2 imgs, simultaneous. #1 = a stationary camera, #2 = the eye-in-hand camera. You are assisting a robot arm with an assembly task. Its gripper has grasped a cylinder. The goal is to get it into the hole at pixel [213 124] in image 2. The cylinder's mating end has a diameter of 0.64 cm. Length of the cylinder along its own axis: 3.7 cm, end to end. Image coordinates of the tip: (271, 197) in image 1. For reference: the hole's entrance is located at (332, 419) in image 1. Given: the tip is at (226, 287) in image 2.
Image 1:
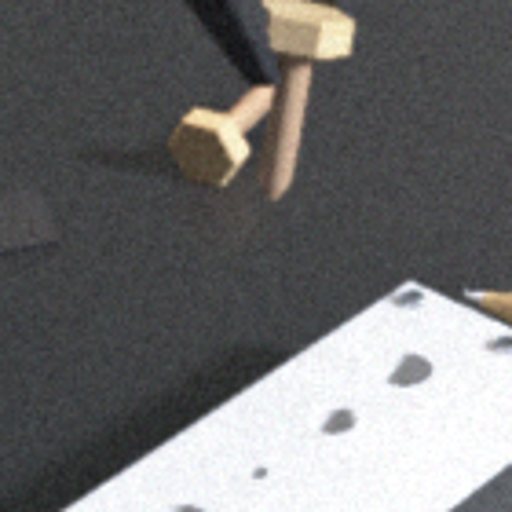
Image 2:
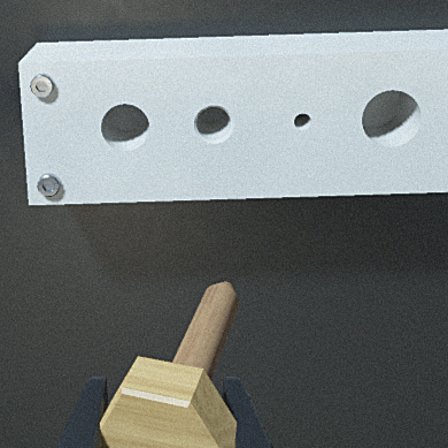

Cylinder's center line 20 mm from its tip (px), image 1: (289, 96)
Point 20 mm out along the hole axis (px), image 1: (331, 337)
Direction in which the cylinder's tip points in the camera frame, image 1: [-0.21, 0.94, 0.29]
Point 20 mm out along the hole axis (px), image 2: (220, 154)
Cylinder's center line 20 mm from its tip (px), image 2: (195, 363)
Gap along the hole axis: 44.8 mm
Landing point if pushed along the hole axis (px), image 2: (209, 186)
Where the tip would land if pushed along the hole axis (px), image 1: (277, 385)
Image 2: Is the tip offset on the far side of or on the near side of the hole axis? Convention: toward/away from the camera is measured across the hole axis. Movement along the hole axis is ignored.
Far side
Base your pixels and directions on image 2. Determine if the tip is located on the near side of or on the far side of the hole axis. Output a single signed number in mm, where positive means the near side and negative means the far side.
-15.5
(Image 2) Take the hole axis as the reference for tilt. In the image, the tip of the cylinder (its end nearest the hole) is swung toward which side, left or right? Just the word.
right
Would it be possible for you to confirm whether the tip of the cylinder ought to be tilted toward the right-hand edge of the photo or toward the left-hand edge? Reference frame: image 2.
It ought to be tilted toward the left-hand edge.
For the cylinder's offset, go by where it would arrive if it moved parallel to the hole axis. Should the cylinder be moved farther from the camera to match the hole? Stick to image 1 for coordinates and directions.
No
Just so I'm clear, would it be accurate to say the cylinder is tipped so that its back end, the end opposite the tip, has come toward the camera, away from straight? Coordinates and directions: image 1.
No
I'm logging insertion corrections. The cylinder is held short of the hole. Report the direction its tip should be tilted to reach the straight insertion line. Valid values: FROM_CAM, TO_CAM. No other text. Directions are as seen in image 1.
FROM_CAM
